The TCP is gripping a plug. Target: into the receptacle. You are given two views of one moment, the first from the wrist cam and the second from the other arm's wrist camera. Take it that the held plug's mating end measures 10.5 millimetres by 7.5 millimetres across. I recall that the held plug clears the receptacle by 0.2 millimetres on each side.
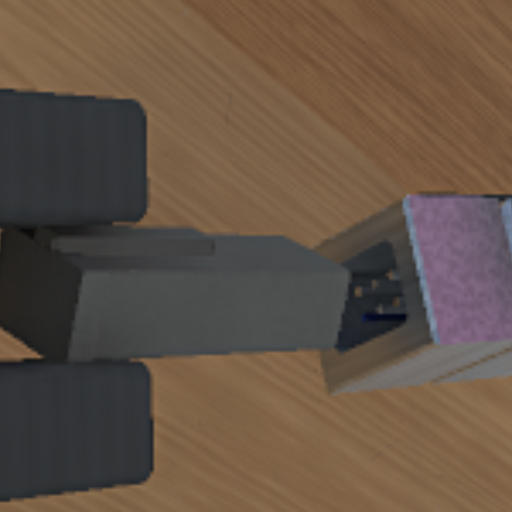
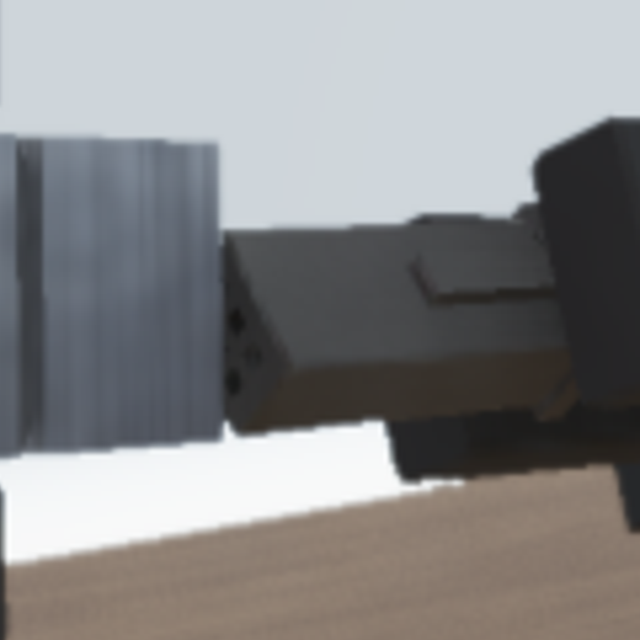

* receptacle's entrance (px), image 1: (363, 297)
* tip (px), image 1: (309, 291)
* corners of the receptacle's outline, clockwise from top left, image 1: (319, 274), (390, 237), (409, 322), (336, 355)
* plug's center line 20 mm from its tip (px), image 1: (91, 294)
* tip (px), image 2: (226, 334)
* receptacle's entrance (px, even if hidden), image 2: (155, 293)
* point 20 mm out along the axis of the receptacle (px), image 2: (436, 288)
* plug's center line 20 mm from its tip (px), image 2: (497, 314)
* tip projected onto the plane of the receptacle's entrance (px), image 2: (170, 336)
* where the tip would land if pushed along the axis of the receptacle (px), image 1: (343, 290)

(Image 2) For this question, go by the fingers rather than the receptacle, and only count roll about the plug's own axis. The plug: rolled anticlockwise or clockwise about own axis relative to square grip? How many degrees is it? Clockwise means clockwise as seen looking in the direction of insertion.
clockwise, 20°

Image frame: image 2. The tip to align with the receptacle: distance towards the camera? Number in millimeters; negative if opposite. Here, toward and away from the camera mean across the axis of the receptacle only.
-1.4

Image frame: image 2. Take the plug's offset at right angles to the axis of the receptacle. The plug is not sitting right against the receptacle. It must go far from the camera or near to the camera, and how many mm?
Far from the camera, by 1.4 mm.

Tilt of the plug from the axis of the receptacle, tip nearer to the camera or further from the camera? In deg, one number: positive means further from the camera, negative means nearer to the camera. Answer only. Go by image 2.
1

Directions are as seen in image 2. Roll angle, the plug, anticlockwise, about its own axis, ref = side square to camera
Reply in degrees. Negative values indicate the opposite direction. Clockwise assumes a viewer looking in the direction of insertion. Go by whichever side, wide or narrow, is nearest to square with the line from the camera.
-34

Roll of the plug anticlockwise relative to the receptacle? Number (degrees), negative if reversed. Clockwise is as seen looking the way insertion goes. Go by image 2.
-36

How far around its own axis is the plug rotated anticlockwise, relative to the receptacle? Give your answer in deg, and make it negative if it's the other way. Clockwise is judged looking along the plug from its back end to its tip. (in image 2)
-36

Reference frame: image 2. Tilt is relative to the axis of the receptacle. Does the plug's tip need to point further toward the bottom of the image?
No

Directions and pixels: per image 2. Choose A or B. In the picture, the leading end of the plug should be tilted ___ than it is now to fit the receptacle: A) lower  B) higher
B

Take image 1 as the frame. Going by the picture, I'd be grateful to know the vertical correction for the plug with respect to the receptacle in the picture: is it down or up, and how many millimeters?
Down, 0.7 mm

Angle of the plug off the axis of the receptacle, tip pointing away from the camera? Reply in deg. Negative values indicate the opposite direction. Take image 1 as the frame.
2

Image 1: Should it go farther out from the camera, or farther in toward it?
Farther in toward the camera, 2.8 mm.

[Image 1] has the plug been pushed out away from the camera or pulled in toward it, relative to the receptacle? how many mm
pushed out away from the camera, 2.8 mm
